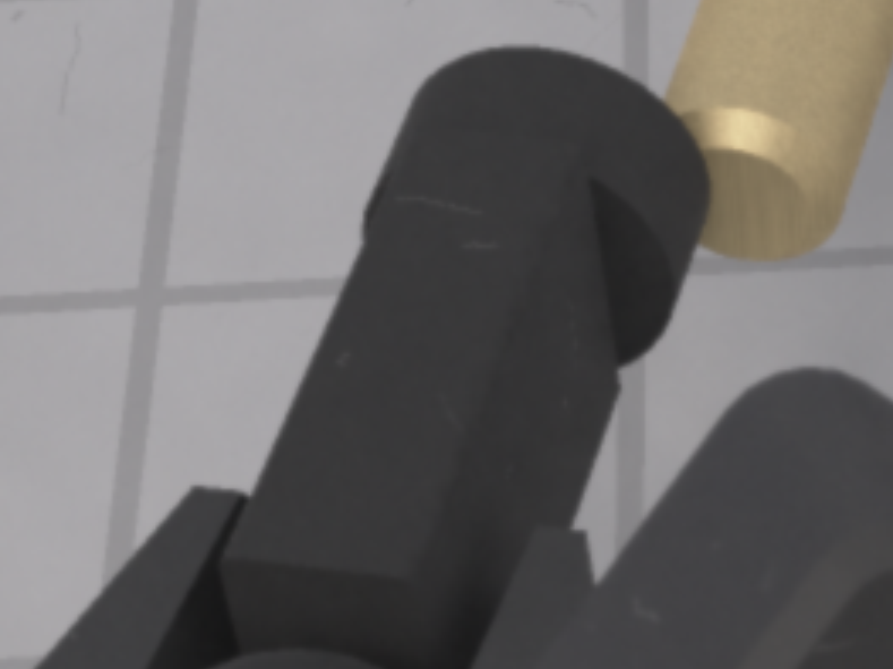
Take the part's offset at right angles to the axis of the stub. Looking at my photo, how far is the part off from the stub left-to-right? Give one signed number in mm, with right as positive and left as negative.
-13.0 mm
